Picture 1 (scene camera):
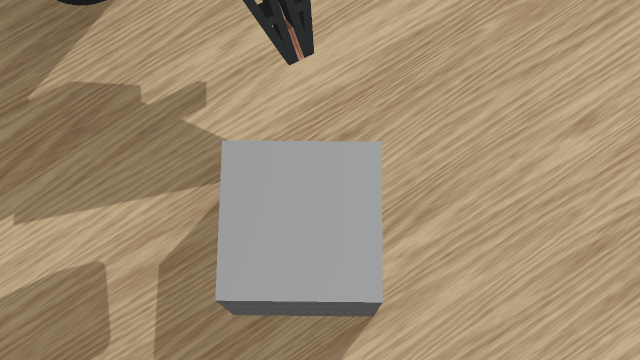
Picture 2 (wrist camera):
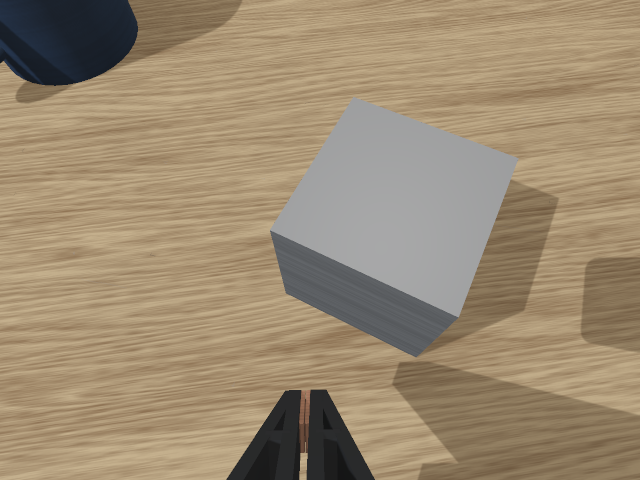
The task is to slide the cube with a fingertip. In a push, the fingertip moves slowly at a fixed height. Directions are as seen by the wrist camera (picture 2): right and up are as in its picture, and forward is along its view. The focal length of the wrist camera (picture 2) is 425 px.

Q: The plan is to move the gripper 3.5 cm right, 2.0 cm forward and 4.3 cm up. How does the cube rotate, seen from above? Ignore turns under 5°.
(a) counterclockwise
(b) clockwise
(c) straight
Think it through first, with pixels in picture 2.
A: The push goes from [306, 403] to [420, 242].
In picture 2, it goes mostly up.
The center of mass is at [386, 234]. Projected to the push's height, it's at [395, 206].
The push's line passes right of the center of mass.
Pushing up, right of the center of mass, turns it counterclockwise.
Answer: a
